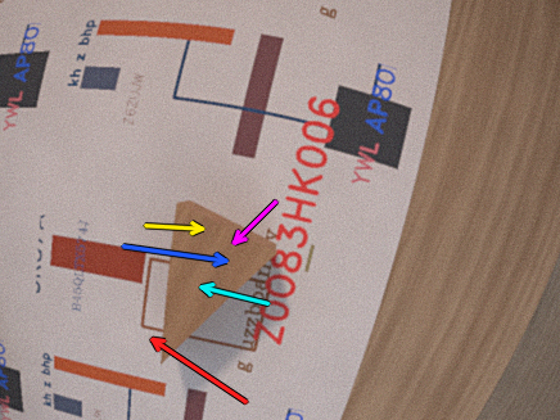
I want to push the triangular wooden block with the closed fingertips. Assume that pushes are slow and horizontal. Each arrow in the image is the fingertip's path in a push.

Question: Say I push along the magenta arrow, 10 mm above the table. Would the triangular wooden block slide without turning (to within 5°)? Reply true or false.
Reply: true
